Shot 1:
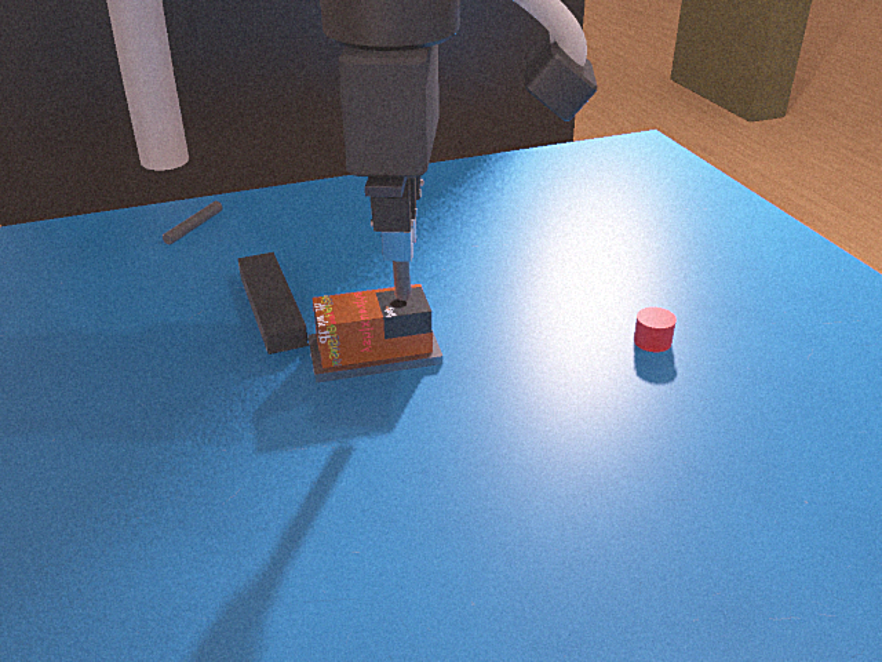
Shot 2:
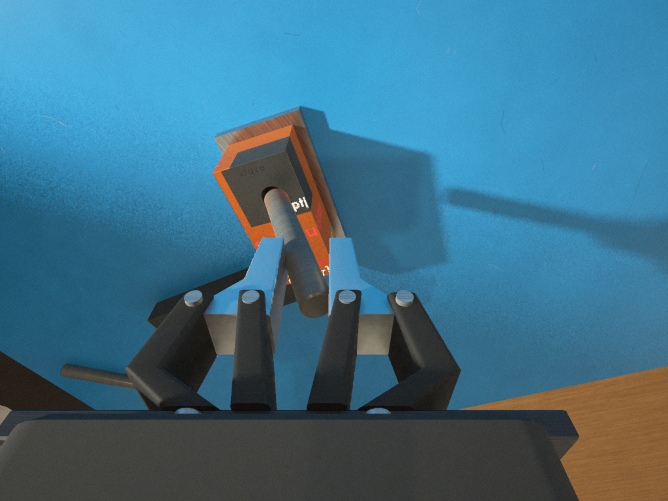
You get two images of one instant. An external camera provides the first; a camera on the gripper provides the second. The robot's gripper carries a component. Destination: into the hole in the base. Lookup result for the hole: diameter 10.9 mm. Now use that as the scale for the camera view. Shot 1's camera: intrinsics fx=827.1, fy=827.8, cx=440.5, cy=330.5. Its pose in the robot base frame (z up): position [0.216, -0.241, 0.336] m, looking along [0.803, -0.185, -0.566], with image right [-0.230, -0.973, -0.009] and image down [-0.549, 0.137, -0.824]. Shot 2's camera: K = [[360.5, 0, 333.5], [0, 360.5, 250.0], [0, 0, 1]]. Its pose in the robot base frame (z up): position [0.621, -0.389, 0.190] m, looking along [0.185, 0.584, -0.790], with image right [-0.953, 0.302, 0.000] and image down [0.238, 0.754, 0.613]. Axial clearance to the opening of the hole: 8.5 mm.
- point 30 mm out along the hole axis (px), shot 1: (396, 264)

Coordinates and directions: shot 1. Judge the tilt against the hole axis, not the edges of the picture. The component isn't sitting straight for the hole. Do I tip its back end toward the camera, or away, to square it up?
Away
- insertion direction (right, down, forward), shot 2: [0.00, -0.61, 0.79]
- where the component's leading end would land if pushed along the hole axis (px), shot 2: (278, 189)
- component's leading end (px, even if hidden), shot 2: (276, 198)
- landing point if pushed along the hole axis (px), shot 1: (403, 305)
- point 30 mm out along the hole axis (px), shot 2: (263, 233)
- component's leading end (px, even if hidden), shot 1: (403, 295)
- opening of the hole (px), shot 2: (273, 197)
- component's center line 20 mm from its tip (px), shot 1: (401, 274)
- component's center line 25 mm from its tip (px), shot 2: (287, 227)
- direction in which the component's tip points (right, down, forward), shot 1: [0.01, 0.62, 0.79]
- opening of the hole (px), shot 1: (398, 303)

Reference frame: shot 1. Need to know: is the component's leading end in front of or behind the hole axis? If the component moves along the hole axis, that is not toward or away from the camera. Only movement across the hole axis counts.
in front

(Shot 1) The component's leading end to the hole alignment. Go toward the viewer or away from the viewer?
away
